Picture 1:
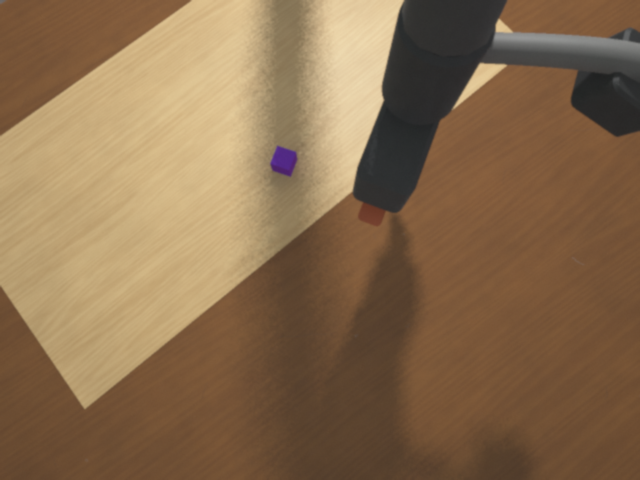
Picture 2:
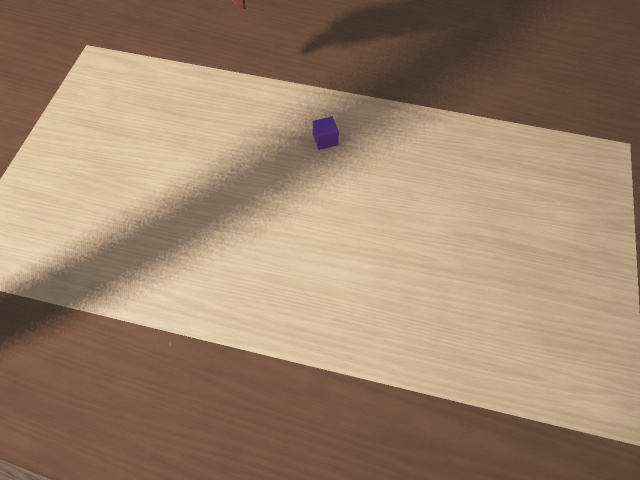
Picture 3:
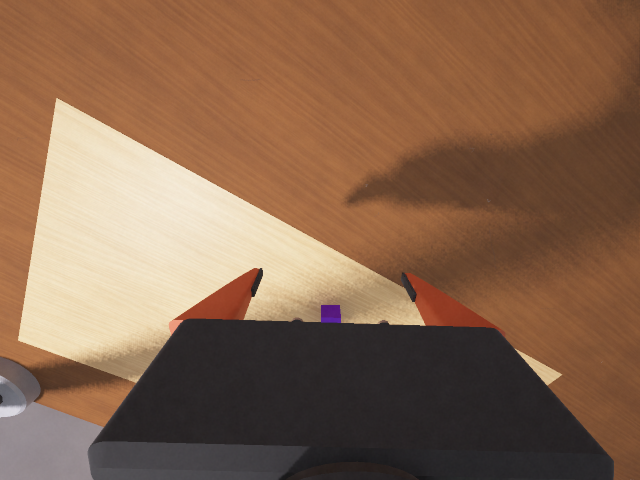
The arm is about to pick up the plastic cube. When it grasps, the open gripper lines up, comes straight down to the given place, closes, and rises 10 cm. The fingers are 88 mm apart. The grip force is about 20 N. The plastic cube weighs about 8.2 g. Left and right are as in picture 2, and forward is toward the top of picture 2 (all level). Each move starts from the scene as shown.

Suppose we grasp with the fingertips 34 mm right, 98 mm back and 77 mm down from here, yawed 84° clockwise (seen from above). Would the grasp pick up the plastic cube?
Yes

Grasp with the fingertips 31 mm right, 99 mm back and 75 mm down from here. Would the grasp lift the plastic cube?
Yes

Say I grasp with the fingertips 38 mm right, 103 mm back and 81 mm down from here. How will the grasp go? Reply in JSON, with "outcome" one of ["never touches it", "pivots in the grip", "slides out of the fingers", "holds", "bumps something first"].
{"outcome": "holds"}

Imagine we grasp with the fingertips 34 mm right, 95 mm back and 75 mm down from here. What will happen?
It's held firmly, and lifts cleanly.

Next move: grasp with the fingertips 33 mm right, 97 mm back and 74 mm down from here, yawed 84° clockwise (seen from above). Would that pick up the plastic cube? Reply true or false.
true
